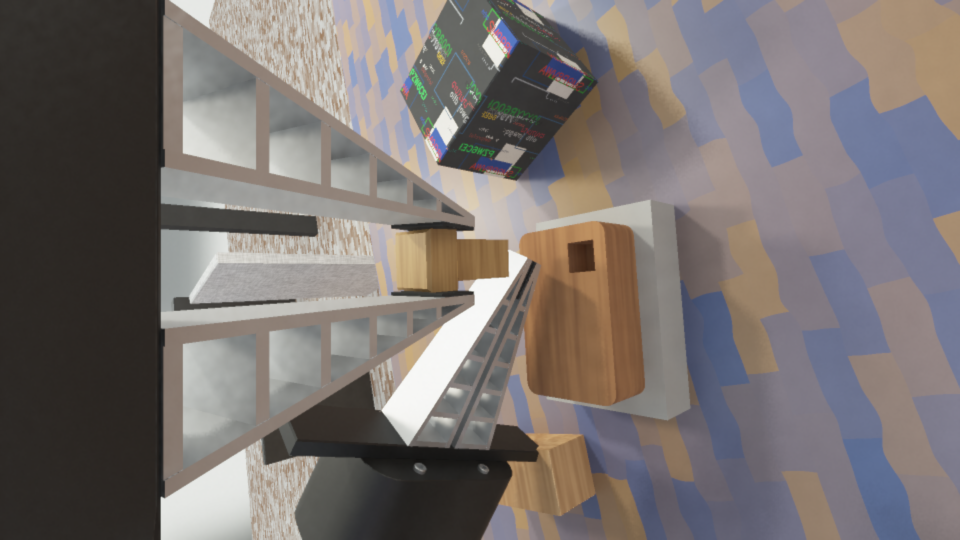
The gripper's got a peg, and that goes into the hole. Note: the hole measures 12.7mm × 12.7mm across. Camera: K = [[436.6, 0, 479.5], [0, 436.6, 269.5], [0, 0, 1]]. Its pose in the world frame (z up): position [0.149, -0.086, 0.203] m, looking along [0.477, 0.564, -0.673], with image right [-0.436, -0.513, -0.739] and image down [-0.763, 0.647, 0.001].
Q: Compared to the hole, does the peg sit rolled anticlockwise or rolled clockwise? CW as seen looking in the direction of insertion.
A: clockwise
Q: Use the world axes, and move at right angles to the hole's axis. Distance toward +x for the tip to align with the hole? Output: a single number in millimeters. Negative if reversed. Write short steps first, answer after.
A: Move toward the bottom of the picture ≈ -1.7 mm, along [-0.73, 0.68, 0.00]
Move away from the viewer ≈ -0.2 mm, along [0.68, 0.73, 0.00]
x: -1.7 × -0.73 + -0.2 × 0.68 = 1.1 mm
Final answer: 1.1
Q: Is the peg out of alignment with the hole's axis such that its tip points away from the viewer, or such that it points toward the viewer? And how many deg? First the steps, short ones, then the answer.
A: If it were straight, the peg would be seen about 45° from end-on
It's seen about 45° from end-on
Its back end leans 45 - 45 = 0°
Final answer: 0°
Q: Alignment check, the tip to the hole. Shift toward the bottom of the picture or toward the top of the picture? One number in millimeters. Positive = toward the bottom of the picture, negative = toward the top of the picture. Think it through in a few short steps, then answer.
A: Tip at [496, 258], hole at [580, 256]
Gap along the axis ≈ 48.2 mm
Pushed straight in, it lands at [580, 260]
Its miss has a component of 4.1 px toward the bottom of the picture
Scale that way ≈ 2.43 px/mm
Offset = 4.1 / 2.43 = 1.7 mm
Final answer: -1.7
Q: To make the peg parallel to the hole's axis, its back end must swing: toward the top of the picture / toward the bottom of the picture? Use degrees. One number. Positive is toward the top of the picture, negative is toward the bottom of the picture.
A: 2
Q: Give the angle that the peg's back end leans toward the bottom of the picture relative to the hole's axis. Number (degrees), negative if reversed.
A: 2
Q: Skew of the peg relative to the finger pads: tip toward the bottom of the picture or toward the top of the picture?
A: up
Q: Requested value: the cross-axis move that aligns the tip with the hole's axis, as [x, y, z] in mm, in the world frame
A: [1.1, -1.3, 0.0]
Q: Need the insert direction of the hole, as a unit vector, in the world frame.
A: [0.00, 0.00, -1.00]
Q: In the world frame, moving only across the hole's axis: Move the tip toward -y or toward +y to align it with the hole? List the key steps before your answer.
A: Move toward the bottom of the picture ≈ -1.7 mm, along [-0.73, 0.68, 0.00]
Move away from the viewer ≈ -0.2 mm, along [0.68, 0.73, 0.00]
y: -1.7 × 0.68 + -0.2 × 0.73 = -1.3 mm
Final answer: -y
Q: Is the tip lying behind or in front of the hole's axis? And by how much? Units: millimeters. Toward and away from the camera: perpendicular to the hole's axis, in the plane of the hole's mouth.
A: 0.2 mm behind
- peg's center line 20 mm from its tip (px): [450, 260]
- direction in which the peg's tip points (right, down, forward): [0.74, -0.04, 0.68]
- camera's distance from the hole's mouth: 18.4 cm
